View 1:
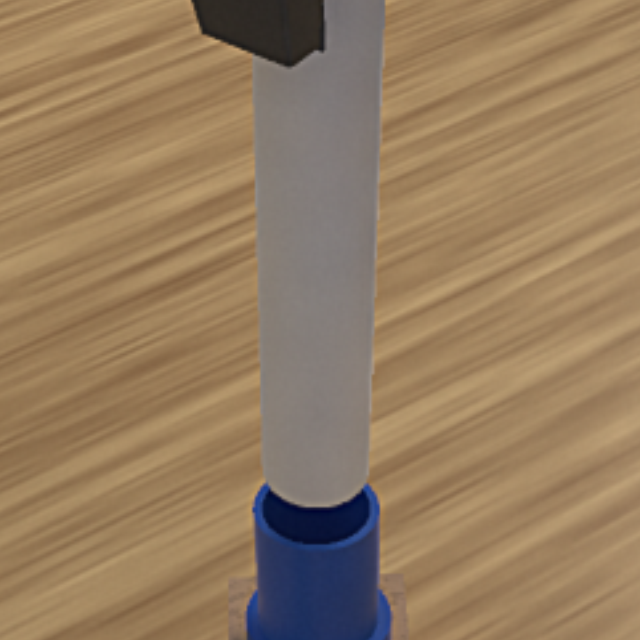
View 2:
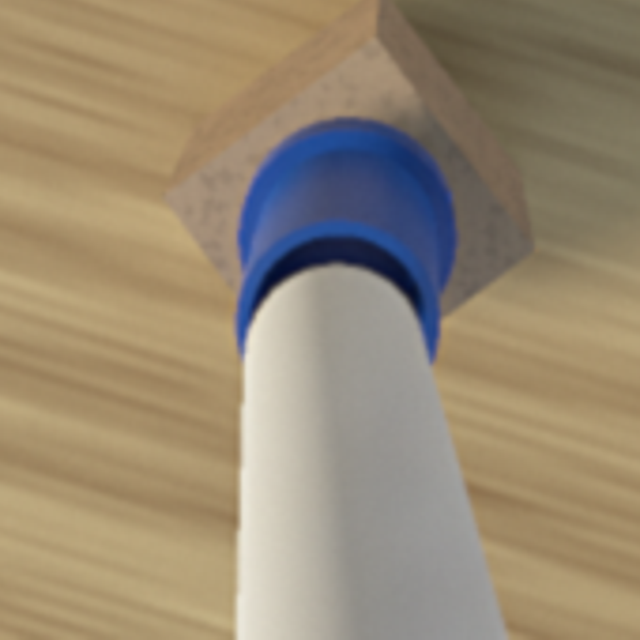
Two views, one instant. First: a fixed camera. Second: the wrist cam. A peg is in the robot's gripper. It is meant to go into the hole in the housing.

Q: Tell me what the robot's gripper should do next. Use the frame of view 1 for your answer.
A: Swing the peg's back end 7° farther from the camera, pivoting on its leading end. Then push it straight in.
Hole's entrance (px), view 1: (316, 507)
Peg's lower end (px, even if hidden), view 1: (315, 472)
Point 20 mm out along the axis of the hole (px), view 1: (314, 399)
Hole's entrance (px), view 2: (338, 323)
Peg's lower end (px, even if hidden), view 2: (334, 353)
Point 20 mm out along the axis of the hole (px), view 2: (327, 422)
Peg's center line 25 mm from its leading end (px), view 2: (348, 465)
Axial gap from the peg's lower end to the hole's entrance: 6.8 mm
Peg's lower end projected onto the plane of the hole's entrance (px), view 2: (337, 323)
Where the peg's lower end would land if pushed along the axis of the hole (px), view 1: (316, 507)
